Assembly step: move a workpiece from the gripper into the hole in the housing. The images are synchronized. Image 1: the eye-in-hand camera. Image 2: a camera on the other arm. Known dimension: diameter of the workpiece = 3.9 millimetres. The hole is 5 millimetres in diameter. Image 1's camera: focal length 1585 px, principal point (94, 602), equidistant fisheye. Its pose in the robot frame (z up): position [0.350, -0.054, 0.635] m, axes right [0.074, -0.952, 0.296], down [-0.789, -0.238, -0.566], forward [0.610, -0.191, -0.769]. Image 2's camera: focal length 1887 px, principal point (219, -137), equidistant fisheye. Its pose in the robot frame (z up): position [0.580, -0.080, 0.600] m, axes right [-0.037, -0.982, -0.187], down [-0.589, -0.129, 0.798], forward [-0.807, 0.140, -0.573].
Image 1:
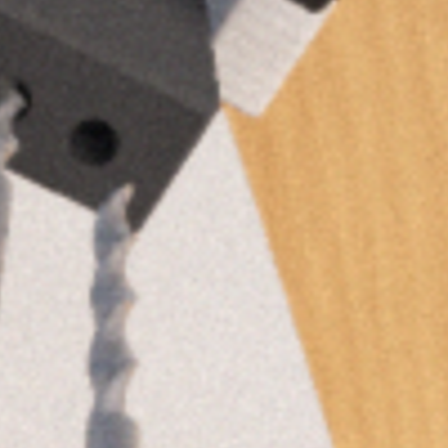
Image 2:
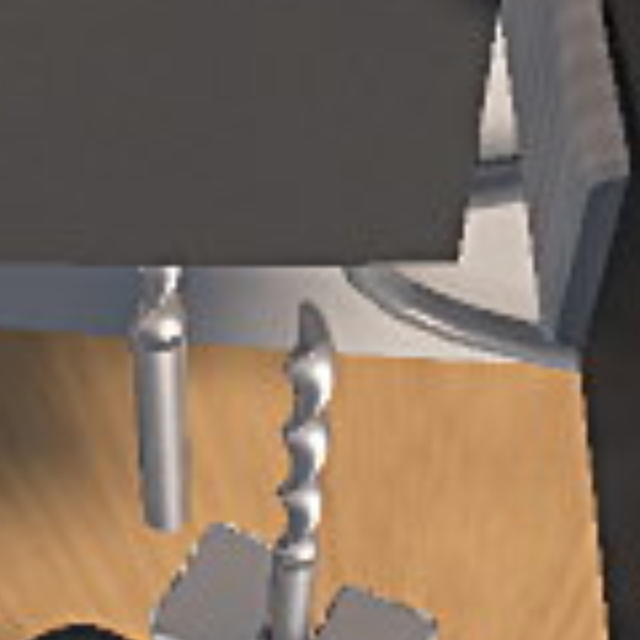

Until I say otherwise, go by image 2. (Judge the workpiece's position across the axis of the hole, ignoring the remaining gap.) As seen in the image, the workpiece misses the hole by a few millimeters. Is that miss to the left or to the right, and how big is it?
To the right, 1.3 mm

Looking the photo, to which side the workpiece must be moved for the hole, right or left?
Left

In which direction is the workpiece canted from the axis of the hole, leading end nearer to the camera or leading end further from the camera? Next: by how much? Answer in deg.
0°

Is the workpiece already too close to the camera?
Yes

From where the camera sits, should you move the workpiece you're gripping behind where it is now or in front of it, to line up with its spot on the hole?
Behind
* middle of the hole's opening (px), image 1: (94, 142)
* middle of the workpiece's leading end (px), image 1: (115, 200)
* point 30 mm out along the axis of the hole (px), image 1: (88, 300)
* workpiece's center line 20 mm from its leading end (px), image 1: (114, 318)
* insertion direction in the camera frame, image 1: [0.01, -0.66, 0.75]
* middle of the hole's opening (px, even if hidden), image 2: (302, 160)
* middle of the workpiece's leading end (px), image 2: (312, 322)
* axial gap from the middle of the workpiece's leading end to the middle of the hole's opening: 15.1 mm
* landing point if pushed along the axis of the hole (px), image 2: (321, 188)
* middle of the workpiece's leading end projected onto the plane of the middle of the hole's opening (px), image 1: (115, 129)
